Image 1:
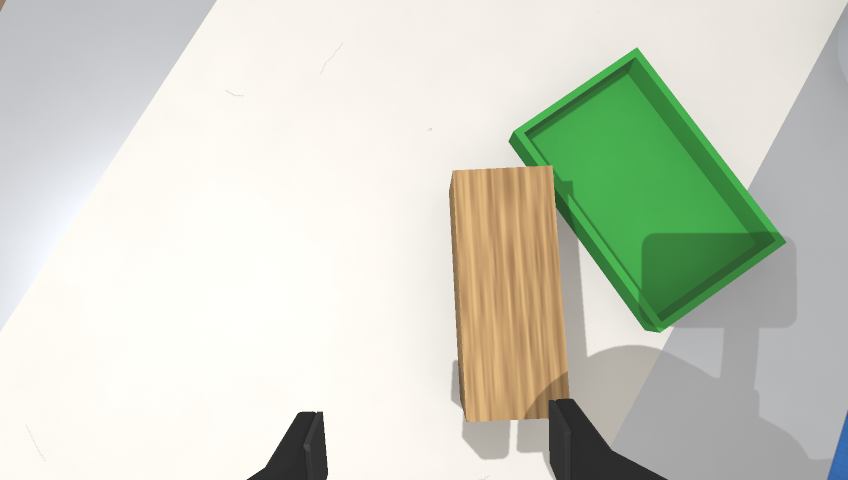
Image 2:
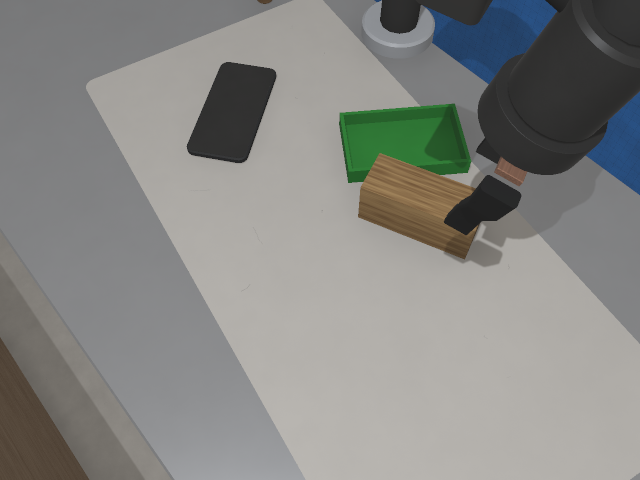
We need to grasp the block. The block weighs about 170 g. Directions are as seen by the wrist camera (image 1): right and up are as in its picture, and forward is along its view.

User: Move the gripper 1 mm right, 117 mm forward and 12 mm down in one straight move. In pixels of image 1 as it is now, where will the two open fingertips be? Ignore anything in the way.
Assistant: (368, 382) and (499, 375)

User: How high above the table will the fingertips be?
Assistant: 10 mm

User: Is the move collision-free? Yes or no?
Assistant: No

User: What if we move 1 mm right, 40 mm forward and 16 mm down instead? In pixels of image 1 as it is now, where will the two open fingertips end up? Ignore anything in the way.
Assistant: (347, 444) and (527, 435)

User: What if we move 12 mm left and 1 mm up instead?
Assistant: (287, 438) and (510, 427)
